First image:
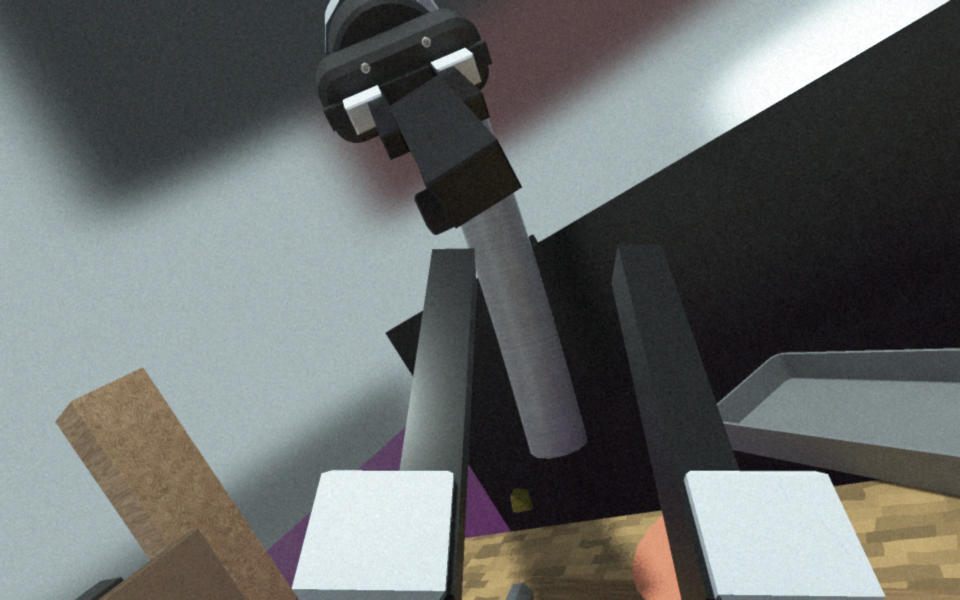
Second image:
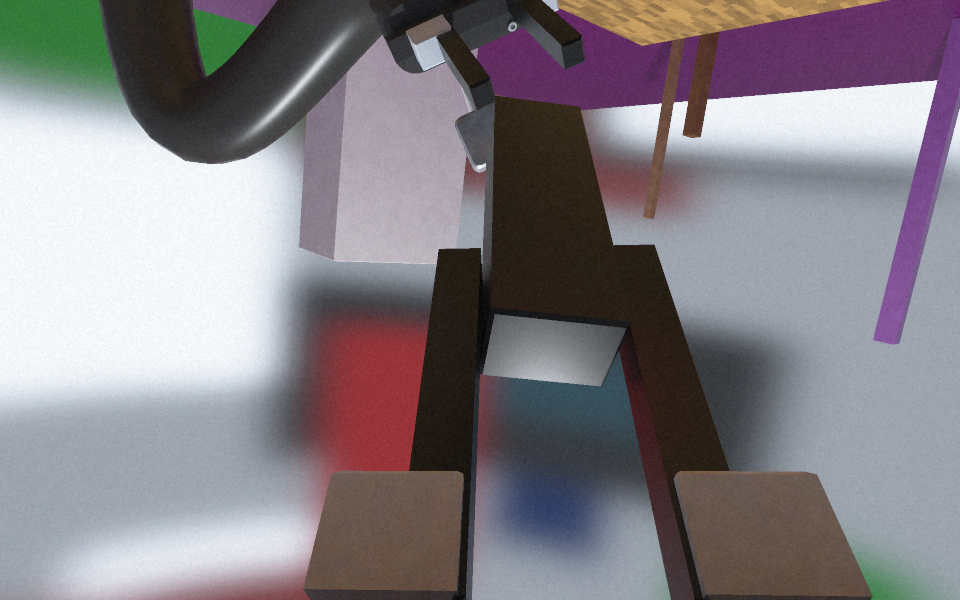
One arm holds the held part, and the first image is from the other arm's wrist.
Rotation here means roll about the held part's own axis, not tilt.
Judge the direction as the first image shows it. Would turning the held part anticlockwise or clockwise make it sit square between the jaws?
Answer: clockwise
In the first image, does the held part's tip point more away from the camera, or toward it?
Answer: toward
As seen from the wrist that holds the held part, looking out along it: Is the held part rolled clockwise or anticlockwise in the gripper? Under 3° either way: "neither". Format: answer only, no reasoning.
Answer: clockwise
